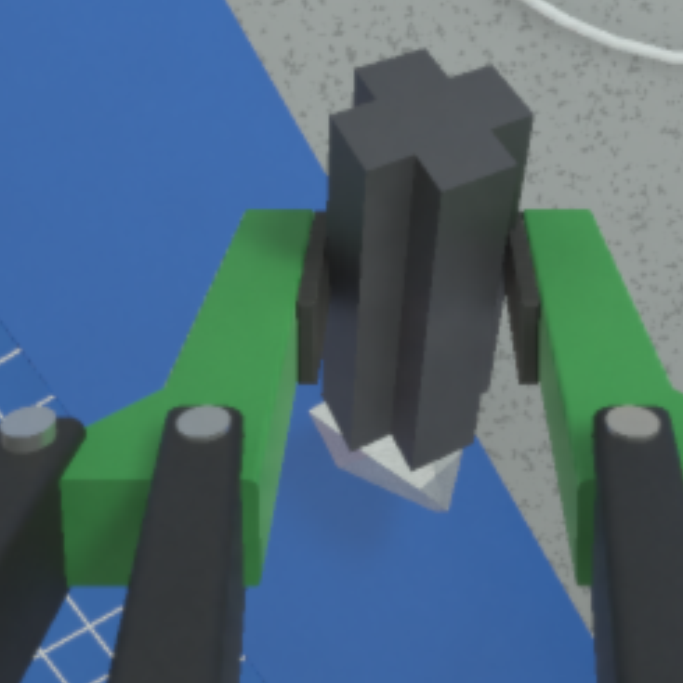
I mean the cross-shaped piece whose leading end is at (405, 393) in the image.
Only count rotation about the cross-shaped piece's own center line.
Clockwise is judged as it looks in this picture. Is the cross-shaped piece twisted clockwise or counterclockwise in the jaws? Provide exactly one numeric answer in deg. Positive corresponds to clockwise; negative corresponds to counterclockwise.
-28.0
